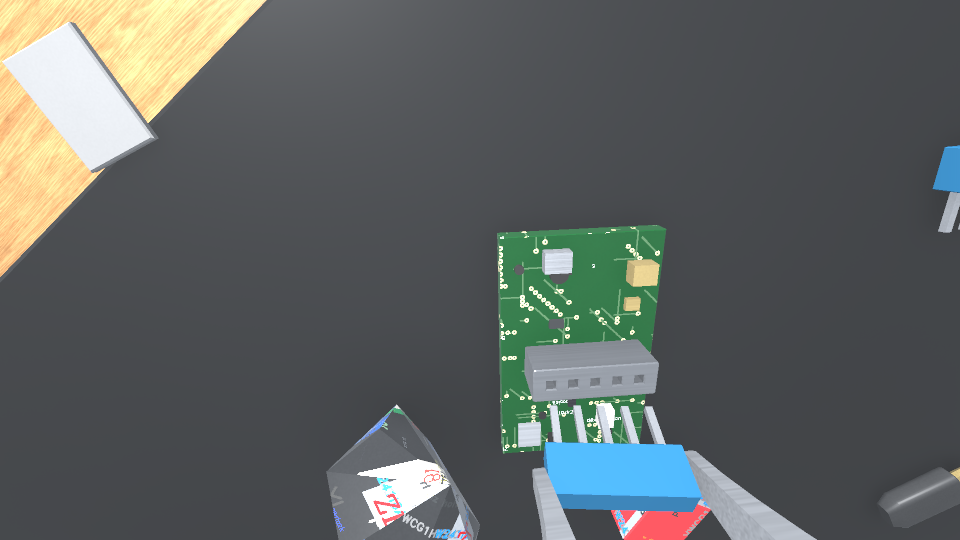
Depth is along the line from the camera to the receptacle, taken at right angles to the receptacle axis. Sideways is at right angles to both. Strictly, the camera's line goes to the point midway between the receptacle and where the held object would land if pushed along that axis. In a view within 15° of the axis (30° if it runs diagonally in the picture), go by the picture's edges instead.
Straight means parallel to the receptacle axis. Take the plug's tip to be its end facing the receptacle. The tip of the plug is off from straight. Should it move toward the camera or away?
away

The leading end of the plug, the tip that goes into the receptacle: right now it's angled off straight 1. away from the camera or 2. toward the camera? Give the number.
2

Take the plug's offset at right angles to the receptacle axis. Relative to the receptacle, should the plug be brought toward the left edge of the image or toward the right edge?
It should be brought toward the right edge.

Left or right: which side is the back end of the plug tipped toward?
Left

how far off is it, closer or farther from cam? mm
farther, 4 mm
